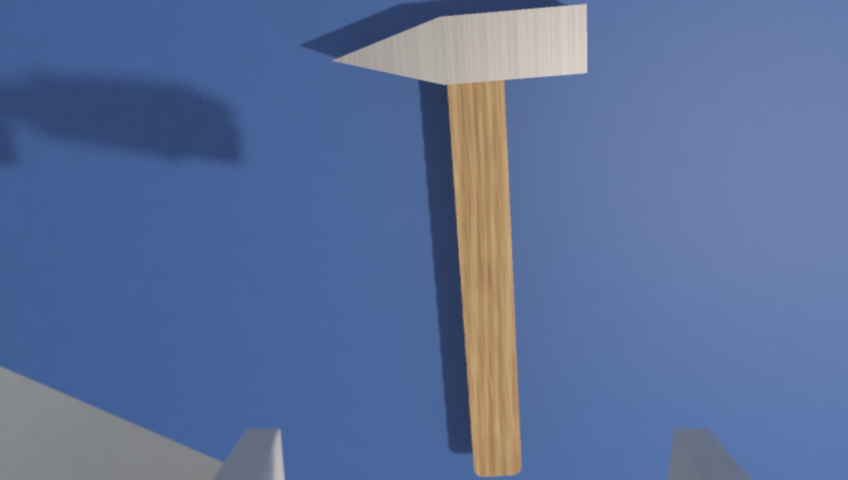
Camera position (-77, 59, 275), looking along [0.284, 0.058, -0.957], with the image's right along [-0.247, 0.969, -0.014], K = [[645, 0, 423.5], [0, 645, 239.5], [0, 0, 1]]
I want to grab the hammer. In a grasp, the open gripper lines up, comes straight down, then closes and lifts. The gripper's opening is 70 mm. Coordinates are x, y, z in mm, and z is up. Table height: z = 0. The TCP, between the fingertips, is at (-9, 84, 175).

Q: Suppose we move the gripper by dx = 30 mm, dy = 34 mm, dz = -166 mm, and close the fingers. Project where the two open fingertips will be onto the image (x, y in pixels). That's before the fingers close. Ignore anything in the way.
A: (429, 301) and (587, 301)

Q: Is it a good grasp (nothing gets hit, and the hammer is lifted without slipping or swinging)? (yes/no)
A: no

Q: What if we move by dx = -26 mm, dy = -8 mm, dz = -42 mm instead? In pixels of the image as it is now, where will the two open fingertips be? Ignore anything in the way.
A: (310, 248) and (614, 247)
